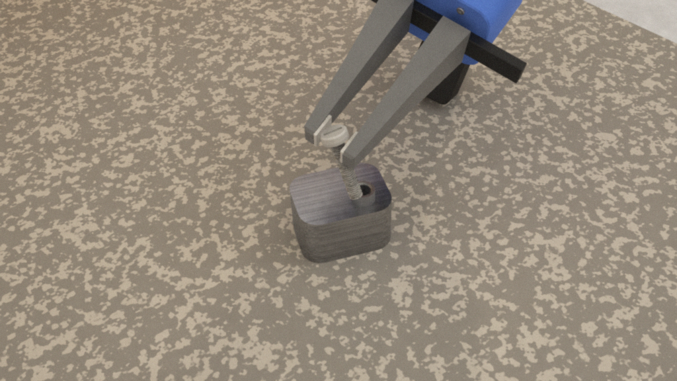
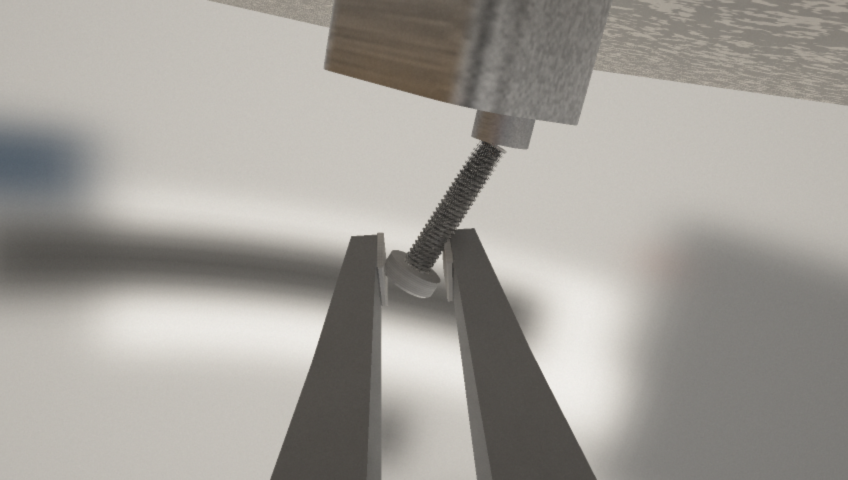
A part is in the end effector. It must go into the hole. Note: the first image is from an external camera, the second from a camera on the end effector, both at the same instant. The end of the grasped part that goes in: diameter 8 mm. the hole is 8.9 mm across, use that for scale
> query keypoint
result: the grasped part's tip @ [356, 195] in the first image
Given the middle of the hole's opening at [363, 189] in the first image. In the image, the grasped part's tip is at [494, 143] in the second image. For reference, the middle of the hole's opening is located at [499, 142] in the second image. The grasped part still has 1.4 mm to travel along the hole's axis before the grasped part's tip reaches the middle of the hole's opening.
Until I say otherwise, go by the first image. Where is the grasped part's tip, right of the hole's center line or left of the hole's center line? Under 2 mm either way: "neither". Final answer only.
Left
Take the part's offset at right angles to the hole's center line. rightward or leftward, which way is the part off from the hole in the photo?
leftward
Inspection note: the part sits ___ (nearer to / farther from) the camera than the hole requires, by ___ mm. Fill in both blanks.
Nearer to, 6.8 mm
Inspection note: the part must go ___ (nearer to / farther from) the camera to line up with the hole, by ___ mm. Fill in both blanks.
Farther from, 6.8 mm
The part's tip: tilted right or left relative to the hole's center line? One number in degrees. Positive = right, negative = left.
16
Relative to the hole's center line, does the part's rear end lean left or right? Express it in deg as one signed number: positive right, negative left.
-16
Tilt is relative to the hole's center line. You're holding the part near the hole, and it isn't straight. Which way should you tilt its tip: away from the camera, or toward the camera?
away
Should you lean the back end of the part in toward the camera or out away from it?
toward
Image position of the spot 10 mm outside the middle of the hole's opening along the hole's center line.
[362, 176]
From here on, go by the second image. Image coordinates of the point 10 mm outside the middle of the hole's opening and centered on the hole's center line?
[489, 183]
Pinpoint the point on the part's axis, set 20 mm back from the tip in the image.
[451, 210]
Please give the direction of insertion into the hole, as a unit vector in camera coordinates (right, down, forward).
[0.20, -0.94, -0.29]
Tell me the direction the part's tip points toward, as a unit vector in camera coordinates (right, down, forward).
[0.52, -0.82, -0.23]
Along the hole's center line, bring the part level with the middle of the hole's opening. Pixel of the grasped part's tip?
[495, 138]
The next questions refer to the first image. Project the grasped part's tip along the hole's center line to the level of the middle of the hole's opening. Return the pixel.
[356, 197]
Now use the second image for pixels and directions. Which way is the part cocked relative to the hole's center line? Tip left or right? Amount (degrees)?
19° right
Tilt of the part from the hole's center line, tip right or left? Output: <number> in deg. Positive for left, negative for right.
-19
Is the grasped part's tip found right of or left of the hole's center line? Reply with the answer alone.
Left
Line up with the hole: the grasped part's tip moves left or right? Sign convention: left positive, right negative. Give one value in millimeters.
-1.2
